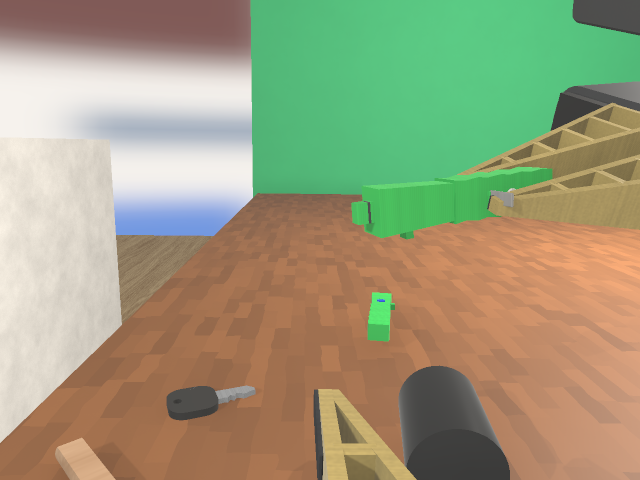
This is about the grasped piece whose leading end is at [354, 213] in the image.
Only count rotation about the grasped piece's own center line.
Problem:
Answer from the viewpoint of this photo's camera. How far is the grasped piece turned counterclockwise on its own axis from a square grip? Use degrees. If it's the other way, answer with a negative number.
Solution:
18.0

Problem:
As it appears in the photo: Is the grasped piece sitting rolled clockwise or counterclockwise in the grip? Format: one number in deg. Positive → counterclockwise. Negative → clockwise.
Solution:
18.0
